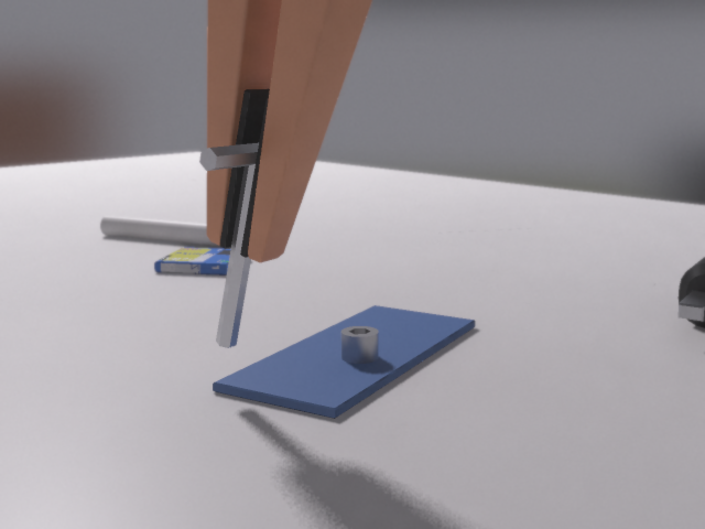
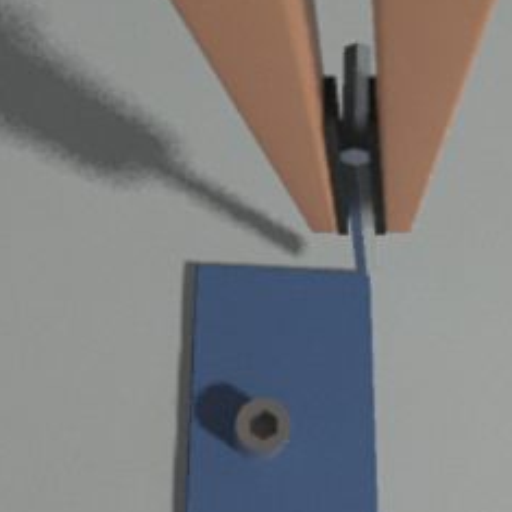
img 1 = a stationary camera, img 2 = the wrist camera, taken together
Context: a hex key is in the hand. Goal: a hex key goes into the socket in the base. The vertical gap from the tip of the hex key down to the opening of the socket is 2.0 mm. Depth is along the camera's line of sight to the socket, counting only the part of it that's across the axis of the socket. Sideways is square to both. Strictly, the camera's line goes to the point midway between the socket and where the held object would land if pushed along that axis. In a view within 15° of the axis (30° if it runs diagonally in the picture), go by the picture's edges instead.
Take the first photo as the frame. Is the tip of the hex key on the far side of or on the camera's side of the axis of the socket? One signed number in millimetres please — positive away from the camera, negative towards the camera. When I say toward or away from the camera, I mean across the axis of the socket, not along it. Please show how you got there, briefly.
The first photo: tip at (225, 344), socket at (359, 331)
The second photo: tip at (367, 264), socket at (263, 424)
Let g be the gap along the axis, d the offset away from the first photo's camera, and s the offset to the right in the first photo
s ≈ -31.0 mm
In the first photo it looks -2.8 mm out along the axis: 0.96 g + 0.29 d + 0.02 s = -2.8
In the second photo it looks 6.2 mm across the axis (right is positive): 0.82 d - 0.57 s = 6.2
Solving: g = 2.0 mm, d = -14.0 mm
Final answer: -14.0

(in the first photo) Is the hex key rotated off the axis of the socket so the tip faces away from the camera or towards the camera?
Away

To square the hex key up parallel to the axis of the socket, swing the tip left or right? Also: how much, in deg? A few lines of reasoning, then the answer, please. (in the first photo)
Tip at (225, 344)
20 mm back along its center line: (239, 260)
If it were straight, that would be at (222, 256)
The difference has a component of 17.9 px right
At about 4.64 px/mm, that's 17.9 / 4.64 = 3.9 mm
Its top leans asin(3.9 / 20) = 11° that way, so its tip points left
Final answer: 11 deg right

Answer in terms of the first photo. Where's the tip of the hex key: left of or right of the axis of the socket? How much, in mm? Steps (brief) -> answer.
Tip at (225, 344), socket at (359, 331)
Gap along the axis ≈ 2.0 mm
Pushed straight in, it lands at (226, 352)
Its miss has a component of 133.8 px left
Scale that way ≈ 4.32 px/mm
Offset = 133.8 / 4.32 = 31.0 mm
Final answer: 31.0 mm left
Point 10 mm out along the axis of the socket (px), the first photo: (359, 291)
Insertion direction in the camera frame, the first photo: [0.00, 0.98, 0.22]
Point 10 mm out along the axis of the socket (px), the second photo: (270, 408)
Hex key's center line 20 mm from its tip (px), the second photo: (362, 215)
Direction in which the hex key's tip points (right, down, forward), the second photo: [0.00, 0.42, 0.91]
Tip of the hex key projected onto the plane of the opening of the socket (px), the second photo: (365, 268)
